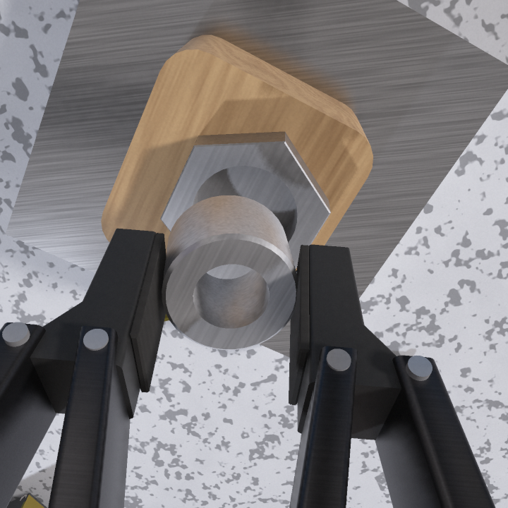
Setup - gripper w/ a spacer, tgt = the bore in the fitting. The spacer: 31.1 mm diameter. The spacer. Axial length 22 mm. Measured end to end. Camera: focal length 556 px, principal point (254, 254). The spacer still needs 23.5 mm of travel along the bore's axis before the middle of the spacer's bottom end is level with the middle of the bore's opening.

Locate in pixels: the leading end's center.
(227, 250)

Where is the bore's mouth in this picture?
(244, 216)

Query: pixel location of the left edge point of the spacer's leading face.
(167, 244)

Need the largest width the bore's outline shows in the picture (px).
105

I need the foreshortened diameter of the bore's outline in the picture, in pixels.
96

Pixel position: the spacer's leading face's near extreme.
(236, 195)

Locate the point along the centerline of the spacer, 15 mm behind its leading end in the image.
(230, 281)

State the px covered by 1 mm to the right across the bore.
3.4

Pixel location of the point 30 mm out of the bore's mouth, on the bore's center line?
(237, 265)

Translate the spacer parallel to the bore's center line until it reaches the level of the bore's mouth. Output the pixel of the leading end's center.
(234, 214)

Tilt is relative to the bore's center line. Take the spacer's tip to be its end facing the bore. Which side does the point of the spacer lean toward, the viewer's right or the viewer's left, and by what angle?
The viewer's left, 7°

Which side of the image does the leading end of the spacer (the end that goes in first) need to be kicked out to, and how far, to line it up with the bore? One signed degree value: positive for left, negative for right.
-7°
